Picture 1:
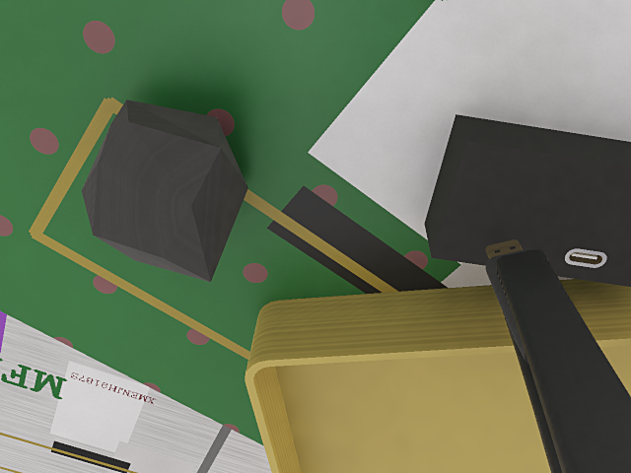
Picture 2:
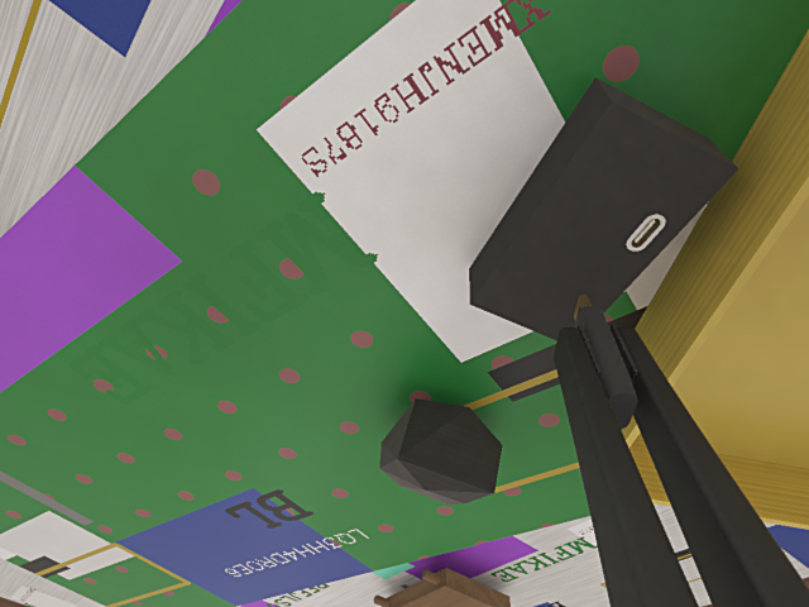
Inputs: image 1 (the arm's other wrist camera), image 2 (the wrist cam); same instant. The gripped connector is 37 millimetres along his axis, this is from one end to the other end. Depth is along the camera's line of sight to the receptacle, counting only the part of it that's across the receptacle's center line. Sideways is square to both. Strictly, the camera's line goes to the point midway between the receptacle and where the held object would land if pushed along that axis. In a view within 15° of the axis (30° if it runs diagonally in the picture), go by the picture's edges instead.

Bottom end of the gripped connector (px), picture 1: (501, 245)
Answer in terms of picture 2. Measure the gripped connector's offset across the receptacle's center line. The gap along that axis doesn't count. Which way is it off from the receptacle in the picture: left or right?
Left
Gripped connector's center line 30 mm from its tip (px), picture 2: (610, 389)
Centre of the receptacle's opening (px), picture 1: (585, 258)
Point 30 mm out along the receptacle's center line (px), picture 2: (687, 312)
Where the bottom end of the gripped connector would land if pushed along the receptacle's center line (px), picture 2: (578, 298)
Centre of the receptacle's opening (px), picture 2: (645, 233)
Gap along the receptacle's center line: 3.3 mm
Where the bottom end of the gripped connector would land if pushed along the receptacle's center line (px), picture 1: (498, 238)
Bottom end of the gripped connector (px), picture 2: (580, 306)
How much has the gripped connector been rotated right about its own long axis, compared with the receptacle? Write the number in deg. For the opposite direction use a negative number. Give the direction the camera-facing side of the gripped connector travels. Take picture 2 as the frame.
-24.3
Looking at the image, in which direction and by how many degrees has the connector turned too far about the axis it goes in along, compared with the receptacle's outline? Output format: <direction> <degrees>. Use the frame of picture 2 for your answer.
counterclockwise 24.3
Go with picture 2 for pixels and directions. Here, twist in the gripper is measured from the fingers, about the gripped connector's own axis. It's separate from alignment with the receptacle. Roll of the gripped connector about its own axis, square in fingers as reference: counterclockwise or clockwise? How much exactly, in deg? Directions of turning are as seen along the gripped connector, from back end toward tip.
0.0°
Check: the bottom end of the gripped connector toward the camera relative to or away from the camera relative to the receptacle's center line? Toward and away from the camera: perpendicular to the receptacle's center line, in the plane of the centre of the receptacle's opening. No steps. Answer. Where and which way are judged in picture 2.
Away
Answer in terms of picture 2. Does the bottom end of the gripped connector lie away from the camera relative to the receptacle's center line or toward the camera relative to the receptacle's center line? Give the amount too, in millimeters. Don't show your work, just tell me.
Away, 12.6 mm
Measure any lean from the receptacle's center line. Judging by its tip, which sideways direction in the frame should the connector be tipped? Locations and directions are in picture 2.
Right
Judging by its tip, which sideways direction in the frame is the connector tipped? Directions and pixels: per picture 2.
Left
